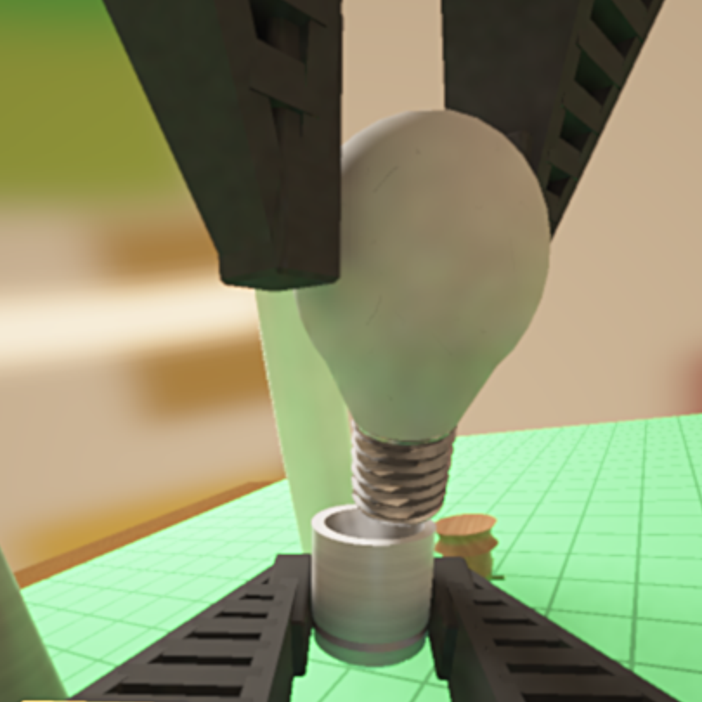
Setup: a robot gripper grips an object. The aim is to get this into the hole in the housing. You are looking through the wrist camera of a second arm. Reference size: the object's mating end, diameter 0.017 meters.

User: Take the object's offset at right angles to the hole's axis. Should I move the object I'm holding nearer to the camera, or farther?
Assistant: I should move it nearer.

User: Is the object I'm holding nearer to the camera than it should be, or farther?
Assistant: It's farther than it should be.

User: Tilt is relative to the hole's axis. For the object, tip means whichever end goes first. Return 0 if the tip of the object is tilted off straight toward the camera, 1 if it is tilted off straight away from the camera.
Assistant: 1

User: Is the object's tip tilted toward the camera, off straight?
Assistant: No.

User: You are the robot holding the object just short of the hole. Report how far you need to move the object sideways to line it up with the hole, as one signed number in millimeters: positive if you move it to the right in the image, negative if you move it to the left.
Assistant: -4.3 mm

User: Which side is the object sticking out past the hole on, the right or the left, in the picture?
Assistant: right

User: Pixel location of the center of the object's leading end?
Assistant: [398, 497]

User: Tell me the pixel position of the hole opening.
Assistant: [373, 522]

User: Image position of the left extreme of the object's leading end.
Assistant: [356, 495]

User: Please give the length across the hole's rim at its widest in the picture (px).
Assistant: 101 px

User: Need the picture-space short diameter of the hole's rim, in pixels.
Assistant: 32 px

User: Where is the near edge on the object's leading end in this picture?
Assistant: [398, 525]

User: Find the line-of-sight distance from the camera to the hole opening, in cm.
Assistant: 8.5 cm

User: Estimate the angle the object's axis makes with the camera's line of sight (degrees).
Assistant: 52°

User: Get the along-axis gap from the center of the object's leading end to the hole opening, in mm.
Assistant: 4.1 mm

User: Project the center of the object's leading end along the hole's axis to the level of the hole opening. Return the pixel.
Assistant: [397, 519]

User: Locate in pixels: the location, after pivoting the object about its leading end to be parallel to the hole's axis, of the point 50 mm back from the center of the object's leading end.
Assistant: [418, 165]

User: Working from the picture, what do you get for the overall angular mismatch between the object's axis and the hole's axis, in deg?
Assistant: 22°
